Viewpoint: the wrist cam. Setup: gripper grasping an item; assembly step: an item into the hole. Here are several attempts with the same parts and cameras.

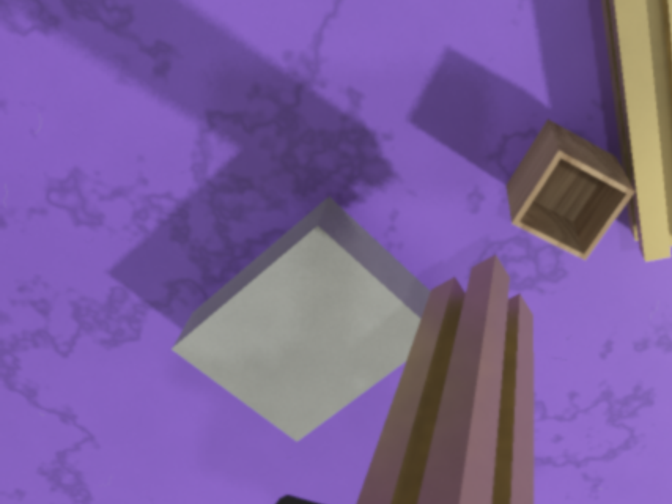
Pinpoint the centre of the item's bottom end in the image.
(482, 302)

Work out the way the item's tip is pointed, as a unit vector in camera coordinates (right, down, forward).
[0.04, -0.31, 0.95]

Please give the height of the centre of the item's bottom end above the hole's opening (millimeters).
6.4 mm

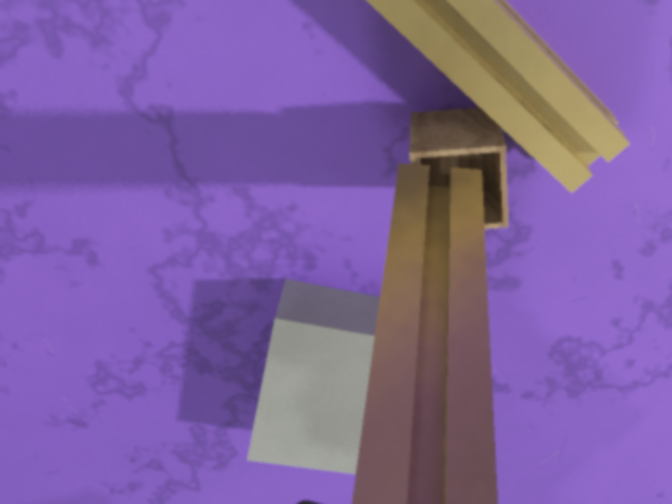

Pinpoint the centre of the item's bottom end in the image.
(437, 201)

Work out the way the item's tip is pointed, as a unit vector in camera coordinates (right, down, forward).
[-0.05, -0.58, 0.81]

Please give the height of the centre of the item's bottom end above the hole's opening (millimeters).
2.8 mm

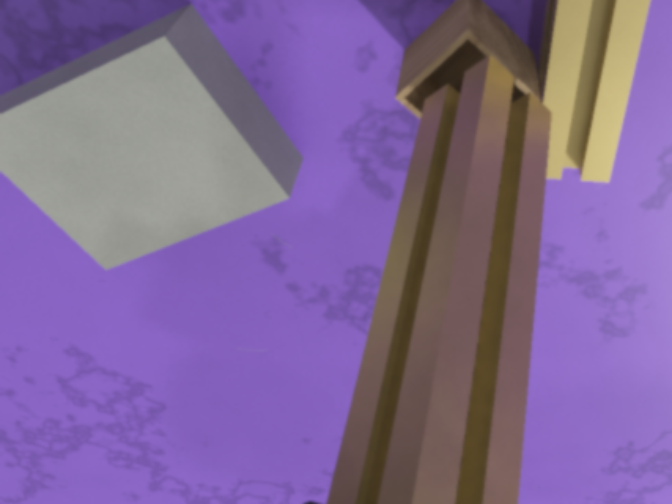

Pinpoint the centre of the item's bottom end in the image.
(488, 105)

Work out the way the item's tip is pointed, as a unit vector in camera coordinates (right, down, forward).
[0.10, -0.79, 0.60]

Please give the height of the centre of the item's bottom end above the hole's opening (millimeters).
5.4 mm

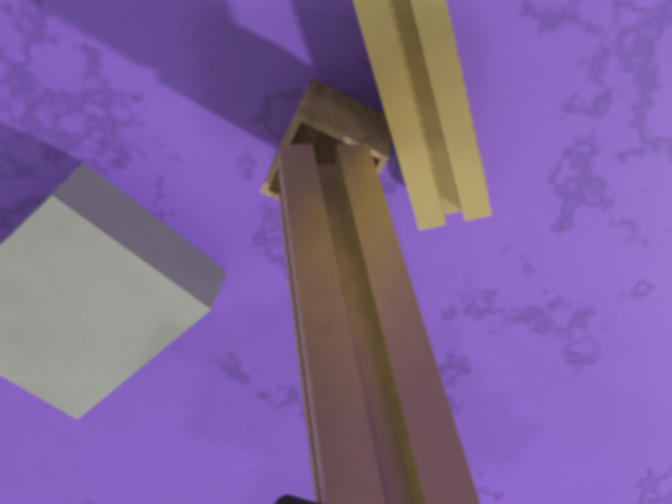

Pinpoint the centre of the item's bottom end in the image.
(323, 180)

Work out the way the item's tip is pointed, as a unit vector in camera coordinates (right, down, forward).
[-0.30, -0.61, 0.73]

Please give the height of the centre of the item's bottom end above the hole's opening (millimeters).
6.6 mm
